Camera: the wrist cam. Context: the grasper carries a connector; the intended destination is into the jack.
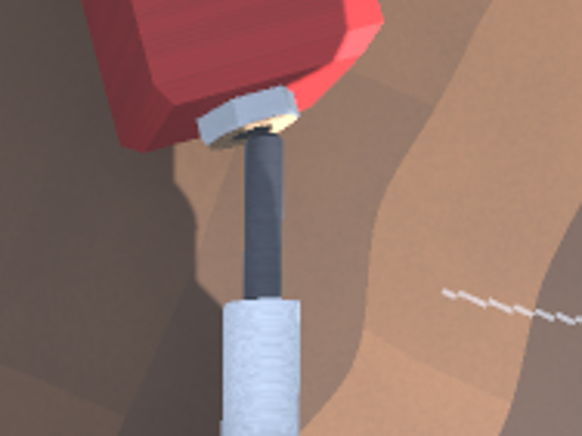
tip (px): [264, 135]
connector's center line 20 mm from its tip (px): [261, 323]
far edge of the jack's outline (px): [253, 136]
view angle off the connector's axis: 74.2°
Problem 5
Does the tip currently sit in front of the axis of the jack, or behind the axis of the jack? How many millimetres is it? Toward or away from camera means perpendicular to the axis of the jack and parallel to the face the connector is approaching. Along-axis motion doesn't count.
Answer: behind, 1.2 mm
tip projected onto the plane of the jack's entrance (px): [263, 131]
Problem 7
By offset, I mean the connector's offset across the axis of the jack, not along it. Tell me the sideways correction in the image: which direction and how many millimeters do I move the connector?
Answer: Left, 1.1 mm
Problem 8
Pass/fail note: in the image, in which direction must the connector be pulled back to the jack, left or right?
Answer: Left
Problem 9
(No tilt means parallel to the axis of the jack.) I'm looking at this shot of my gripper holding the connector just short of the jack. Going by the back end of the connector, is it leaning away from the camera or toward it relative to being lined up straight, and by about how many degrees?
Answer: Toward the camera, 5.1°
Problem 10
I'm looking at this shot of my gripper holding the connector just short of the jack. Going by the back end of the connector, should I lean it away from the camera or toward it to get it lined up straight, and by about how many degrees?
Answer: Away from the camera, 5.1°
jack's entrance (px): [251, 132]
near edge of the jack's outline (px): [250, 128]
